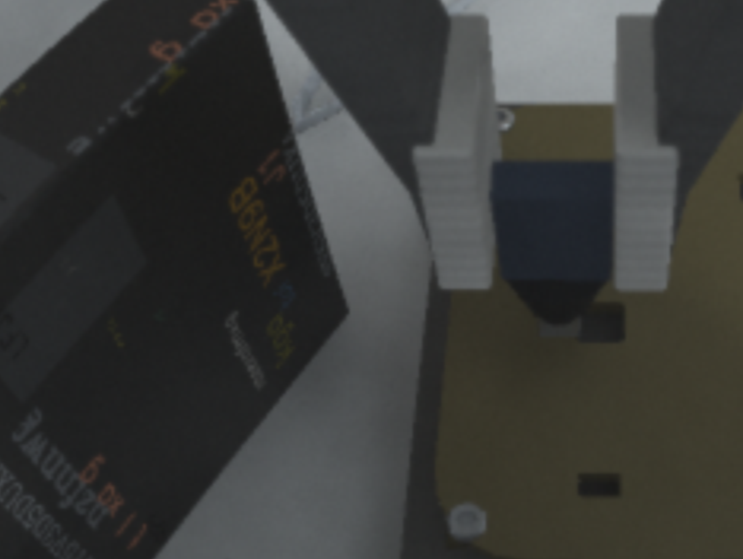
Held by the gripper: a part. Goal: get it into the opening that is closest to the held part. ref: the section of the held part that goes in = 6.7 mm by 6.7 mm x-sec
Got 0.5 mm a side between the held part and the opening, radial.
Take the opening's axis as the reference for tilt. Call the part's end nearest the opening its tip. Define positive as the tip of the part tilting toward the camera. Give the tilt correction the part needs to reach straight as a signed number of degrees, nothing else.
10
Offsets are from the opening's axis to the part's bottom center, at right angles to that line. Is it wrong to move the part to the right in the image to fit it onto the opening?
No
